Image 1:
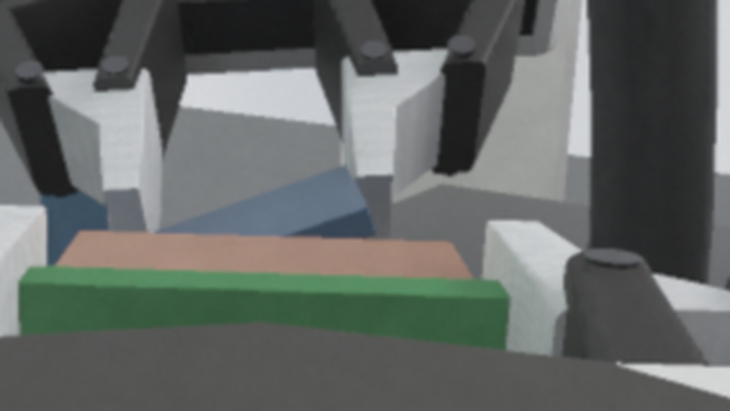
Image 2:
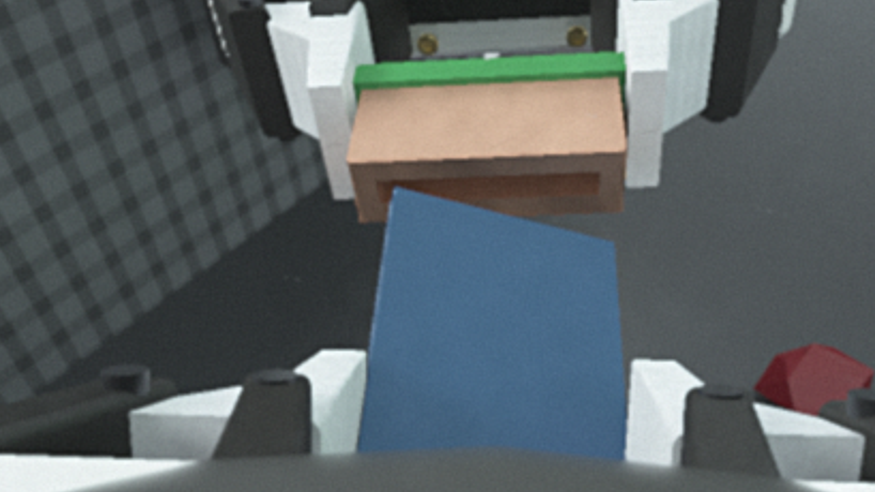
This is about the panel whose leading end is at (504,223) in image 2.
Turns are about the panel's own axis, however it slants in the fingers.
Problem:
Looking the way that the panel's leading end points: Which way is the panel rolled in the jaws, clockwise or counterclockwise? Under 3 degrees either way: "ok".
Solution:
clockwise
